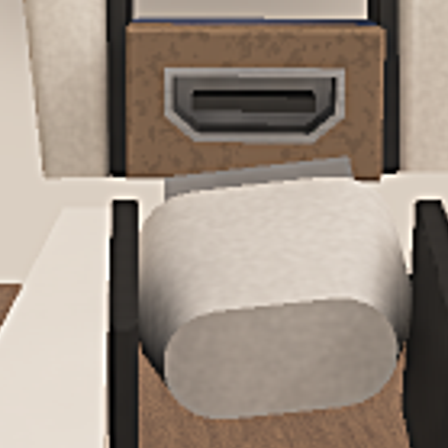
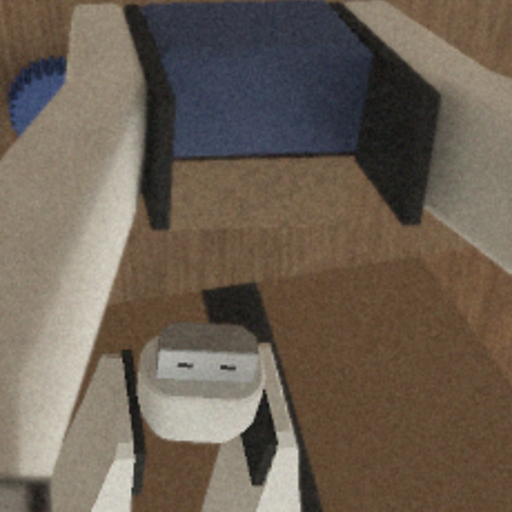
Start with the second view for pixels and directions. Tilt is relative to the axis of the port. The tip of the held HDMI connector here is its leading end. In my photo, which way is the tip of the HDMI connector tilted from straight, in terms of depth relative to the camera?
Toward the camera

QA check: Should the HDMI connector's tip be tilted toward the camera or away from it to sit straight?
The tip should be tilted 17° away from the camera.

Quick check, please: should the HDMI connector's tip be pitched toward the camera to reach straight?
No

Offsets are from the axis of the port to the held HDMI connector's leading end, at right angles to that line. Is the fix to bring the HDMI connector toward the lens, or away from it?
Toward the lens, 4 mm.

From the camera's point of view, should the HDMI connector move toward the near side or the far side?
Toward the near side.

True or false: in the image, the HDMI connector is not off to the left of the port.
False

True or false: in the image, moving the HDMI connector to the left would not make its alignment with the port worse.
False

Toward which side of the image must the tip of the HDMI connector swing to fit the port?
Left

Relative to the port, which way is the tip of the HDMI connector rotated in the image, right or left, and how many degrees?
Right, 3 degrees

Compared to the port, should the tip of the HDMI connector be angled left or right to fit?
Left.
